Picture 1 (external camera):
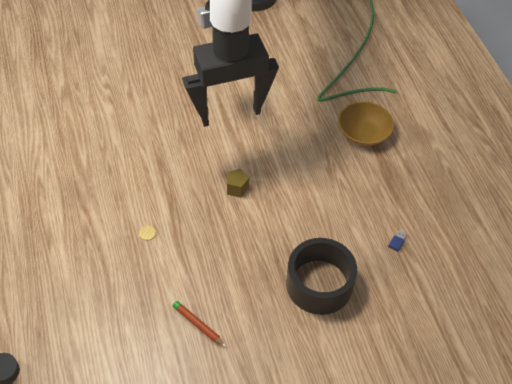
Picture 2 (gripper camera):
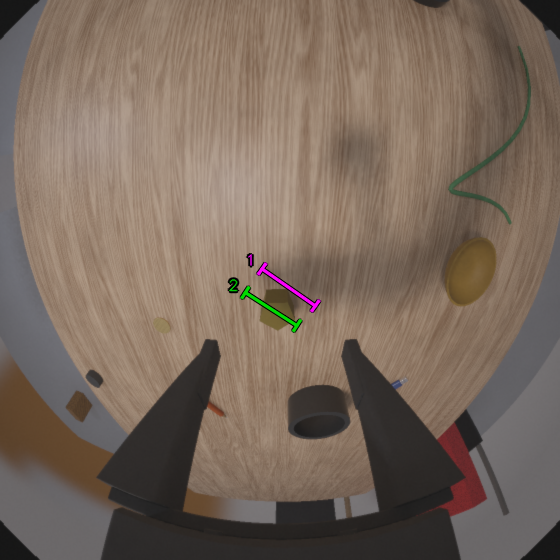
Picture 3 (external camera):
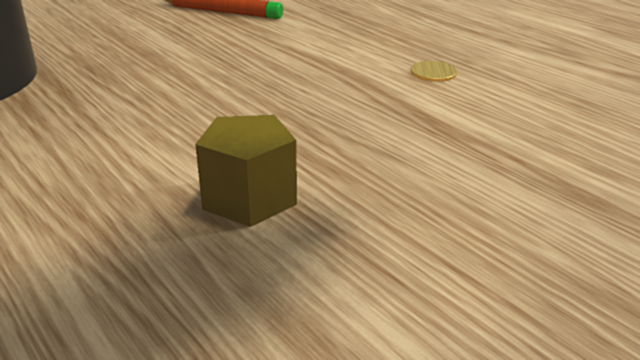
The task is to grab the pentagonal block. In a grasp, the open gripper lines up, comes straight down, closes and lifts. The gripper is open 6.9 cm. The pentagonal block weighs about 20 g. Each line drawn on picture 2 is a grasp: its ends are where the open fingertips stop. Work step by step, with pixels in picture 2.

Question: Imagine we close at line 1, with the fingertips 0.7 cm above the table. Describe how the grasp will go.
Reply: Open fingertips: [262, 268] and [315, 305]
Way in: clear.
The fingers overlap it by 2.1 cm from their tips.
They meet a corner or a slope.
That's too steep for friction to hold.
Answer: It slips out as the fingers close.
